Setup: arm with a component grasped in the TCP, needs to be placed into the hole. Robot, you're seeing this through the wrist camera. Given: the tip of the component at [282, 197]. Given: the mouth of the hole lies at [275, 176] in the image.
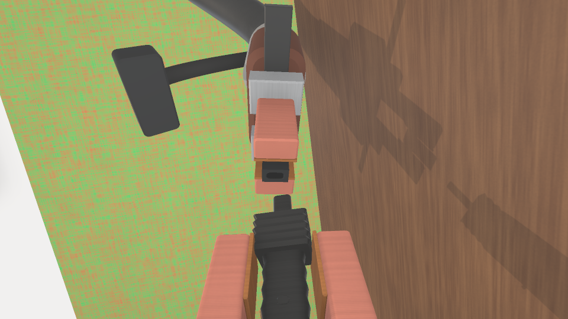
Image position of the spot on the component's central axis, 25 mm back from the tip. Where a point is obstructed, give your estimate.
[283, 243]

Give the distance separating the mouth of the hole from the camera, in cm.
13.4 cm

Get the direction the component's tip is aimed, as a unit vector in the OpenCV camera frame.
[-0.03, -0.66, 0.75]

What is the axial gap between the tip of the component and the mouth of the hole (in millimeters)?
13

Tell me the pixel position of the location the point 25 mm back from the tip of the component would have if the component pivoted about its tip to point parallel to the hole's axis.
[283, 243]

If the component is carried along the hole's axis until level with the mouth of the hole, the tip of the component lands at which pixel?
[281, 178]

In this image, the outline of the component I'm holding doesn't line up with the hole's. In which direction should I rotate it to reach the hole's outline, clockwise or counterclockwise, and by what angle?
Clockwise, 13.1°.

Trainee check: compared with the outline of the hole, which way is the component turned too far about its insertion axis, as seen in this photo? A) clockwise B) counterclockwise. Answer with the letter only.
B

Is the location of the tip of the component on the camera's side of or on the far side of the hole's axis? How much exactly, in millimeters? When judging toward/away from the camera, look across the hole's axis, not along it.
2 mm to the far side

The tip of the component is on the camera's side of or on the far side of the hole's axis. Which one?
Far side

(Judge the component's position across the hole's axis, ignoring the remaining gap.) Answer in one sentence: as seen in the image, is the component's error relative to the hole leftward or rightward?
Its error is rightward.

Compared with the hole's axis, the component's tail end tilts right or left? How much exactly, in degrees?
0.0°

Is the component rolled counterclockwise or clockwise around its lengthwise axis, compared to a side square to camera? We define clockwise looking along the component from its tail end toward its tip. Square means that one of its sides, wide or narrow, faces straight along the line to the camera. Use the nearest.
Counterclockwise
